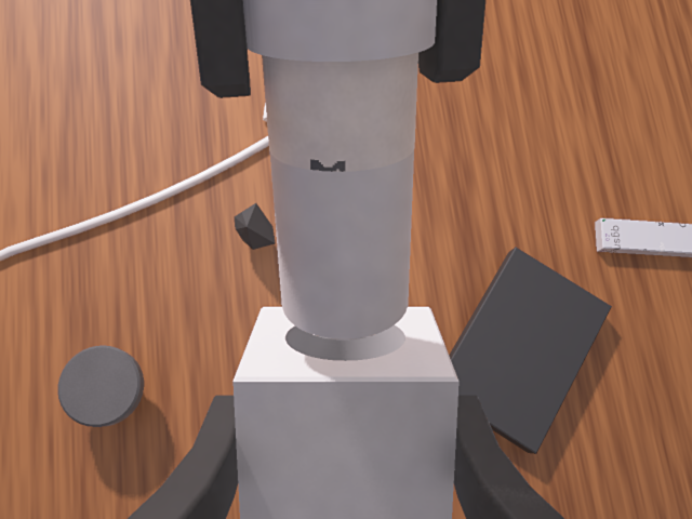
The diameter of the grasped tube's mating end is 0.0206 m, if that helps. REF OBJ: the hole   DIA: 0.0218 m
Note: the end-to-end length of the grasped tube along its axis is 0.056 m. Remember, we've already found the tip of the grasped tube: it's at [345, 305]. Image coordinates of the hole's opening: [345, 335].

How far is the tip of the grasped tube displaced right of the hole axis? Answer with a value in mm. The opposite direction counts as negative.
0.0
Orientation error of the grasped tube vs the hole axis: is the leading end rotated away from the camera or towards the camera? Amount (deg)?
away, 14 degrees
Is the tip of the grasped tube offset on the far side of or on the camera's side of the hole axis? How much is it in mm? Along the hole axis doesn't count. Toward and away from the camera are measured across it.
camera's side, 8.5 mm
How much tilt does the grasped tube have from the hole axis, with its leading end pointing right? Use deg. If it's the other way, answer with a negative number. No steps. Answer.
1
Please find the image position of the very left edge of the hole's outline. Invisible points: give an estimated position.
[285, 335]
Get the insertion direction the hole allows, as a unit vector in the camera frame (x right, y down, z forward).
[0.00, 0.97, 0.26]
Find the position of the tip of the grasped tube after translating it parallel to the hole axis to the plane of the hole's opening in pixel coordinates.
[345, 354]
